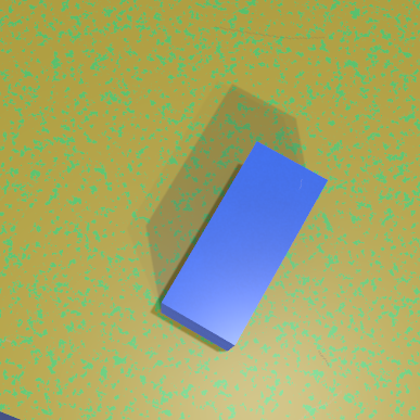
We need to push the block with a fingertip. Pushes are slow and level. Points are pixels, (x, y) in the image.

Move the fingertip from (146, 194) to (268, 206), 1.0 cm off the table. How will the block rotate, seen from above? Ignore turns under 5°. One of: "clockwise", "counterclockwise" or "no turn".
clockwise
